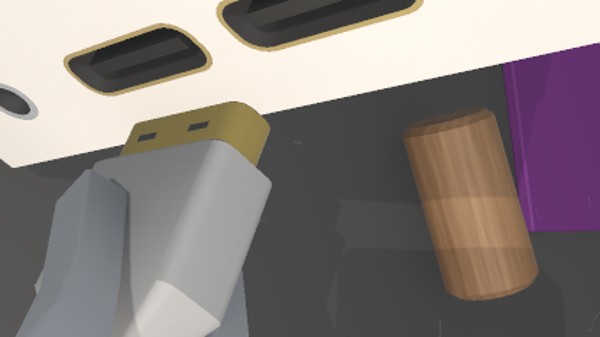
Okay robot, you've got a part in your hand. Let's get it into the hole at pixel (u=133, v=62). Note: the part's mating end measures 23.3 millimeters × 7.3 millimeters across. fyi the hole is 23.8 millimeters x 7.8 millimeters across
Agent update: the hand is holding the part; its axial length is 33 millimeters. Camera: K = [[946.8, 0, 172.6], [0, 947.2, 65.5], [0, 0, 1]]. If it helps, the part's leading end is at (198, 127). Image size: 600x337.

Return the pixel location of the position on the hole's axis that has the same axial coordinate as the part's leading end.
(132, 64)

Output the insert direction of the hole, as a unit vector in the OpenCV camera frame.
[0.36, -0.77, 0.52]

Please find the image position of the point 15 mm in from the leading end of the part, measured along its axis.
(157, 222)

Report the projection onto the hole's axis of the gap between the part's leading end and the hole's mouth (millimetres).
0

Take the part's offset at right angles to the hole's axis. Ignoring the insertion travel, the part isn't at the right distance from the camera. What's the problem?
It's too far from the camera.

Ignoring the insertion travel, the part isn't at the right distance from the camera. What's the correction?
Bring it closer to the camera.

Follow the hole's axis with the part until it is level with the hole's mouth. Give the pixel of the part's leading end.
(199, 124)

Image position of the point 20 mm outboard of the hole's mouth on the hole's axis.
(68, 193)

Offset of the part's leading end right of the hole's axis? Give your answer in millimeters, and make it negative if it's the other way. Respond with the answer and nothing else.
11

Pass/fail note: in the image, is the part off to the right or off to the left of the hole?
Off to the right

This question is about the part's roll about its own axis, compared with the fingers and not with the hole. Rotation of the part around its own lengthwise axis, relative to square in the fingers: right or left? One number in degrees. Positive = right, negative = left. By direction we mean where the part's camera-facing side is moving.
11.0
